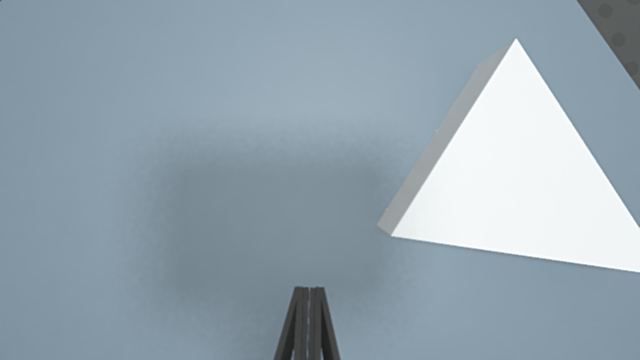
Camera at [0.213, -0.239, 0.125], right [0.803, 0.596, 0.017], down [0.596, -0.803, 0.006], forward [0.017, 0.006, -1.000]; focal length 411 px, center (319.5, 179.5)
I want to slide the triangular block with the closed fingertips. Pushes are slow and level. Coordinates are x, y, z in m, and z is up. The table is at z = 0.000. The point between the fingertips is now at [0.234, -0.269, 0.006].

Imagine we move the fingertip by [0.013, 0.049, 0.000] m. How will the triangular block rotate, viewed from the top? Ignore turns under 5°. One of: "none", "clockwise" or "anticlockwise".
clockwise
